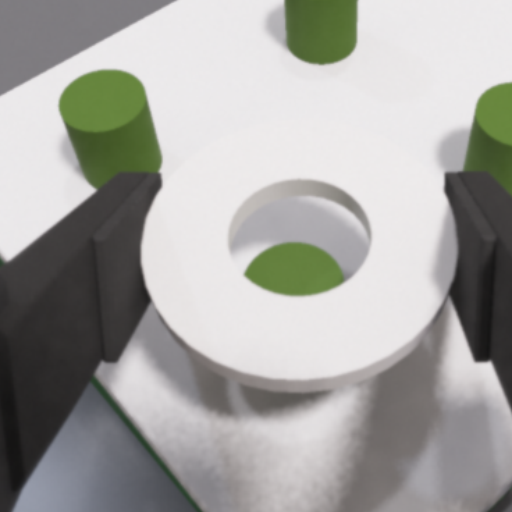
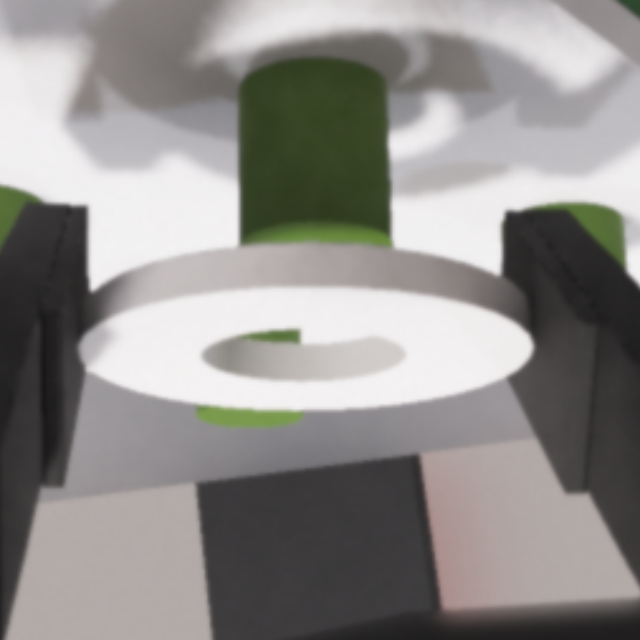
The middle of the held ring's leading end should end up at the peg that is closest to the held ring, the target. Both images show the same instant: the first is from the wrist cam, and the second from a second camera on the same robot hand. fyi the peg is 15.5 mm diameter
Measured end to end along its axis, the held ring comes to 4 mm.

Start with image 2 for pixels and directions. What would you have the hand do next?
It's lined up and straight, so push it straight on.
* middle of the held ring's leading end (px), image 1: (300, 251)
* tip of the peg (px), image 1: (292, 284)
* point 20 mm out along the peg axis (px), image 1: (286, 203)
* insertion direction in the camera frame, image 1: [0.01, 0.59, 0.81]
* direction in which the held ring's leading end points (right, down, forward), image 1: [0.01, 0.59, 0.81]
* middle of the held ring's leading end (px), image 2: (302, 315)
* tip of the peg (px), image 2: (315, 248)
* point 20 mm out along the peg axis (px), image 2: (319, 448)
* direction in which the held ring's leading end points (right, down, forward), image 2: [0.01, -0.92, 0.39]
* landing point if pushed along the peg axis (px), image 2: (301, 253)
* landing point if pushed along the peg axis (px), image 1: (301, 275)
